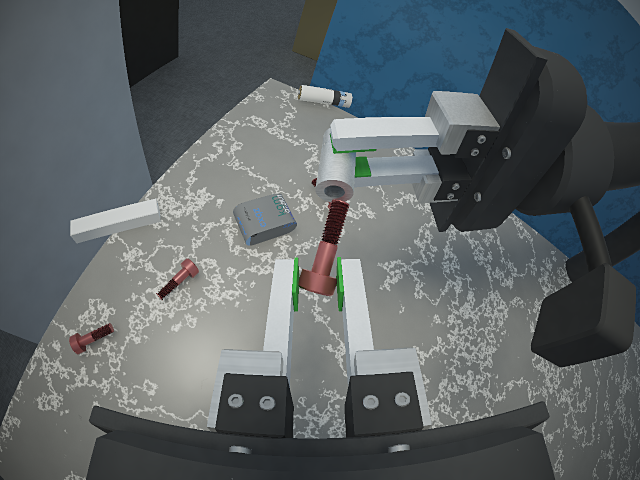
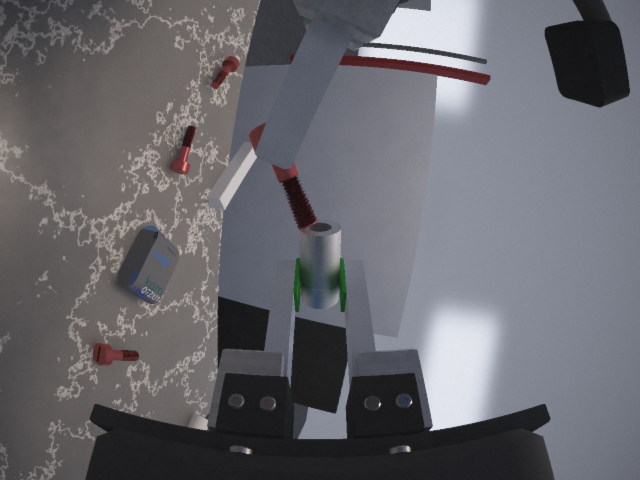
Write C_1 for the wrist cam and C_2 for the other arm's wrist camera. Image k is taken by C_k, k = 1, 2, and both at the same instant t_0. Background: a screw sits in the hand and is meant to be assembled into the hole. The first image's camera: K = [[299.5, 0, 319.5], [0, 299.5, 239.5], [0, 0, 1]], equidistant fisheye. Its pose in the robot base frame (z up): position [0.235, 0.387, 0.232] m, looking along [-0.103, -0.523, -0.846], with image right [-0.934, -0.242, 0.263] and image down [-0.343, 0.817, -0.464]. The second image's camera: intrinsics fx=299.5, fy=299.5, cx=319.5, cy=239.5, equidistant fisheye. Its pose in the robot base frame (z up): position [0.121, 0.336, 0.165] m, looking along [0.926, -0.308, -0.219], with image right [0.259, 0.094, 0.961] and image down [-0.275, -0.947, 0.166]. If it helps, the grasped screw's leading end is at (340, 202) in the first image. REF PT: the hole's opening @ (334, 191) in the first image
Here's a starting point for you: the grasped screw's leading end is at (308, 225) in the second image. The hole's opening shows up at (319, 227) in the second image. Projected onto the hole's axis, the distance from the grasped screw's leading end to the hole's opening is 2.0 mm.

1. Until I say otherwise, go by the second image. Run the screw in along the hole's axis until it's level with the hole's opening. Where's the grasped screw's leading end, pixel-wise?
(308, 230)

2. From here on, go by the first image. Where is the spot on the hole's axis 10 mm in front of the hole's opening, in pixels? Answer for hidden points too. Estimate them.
(332, 212)

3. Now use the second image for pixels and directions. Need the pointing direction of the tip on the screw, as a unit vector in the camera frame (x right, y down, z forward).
[0.37, 0.90, 0.23]

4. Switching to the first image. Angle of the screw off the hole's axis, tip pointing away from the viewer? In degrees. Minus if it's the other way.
-22

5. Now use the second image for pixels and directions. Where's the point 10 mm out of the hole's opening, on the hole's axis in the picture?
(319, 201)

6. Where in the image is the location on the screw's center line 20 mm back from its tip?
(286, 172)

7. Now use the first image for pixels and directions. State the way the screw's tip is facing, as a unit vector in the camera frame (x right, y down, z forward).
[0.28, -0.96, 0.08]

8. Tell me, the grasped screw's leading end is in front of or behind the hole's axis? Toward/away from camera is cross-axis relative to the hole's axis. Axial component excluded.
Behind

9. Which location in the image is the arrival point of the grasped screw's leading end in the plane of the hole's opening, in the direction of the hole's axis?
(341, 198)

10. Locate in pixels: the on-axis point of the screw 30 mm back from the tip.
(320, 272)

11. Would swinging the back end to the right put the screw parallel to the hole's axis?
Yes

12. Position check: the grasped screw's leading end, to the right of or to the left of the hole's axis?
Right

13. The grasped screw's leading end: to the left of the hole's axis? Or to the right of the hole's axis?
Right
